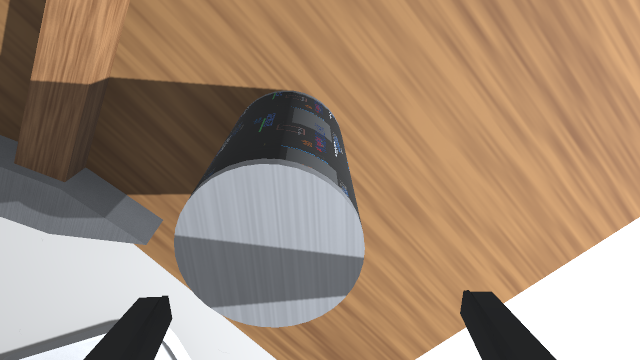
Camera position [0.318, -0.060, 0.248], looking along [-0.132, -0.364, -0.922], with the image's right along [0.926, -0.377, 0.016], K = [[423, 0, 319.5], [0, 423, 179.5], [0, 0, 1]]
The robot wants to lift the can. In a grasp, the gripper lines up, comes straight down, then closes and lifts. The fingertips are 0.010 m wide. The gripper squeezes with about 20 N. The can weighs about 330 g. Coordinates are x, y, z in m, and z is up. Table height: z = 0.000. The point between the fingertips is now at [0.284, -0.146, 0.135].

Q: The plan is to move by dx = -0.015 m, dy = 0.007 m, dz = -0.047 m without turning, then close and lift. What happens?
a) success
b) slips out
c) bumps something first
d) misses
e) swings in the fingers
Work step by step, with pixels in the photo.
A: Open fingertips: [166, 232] and [388, 229]
Their height above the table: 0.088 m
Way in: clear.
The fingers overlap it by 0.034 m from their tips.
Width at the pads: 0.064 m
Once gripped, the pads press on it about 10° from head-on.
Weight: about 330 g
Center of mass: [281, 183], 0.011 m horizontally from the middle of where it's gripped
The pads can hold that.
Answer: a

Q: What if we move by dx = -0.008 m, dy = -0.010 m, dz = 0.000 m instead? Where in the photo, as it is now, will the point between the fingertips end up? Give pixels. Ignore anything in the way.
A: [304, 333]

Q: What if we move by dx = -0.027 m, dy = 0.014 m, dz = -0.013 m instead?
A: [232, 275]

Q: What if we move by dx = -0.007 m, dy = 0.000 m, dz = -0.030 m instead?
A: [298, 260]

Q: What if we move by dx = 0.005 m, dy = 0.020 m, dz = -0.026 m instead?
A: [308, 212]
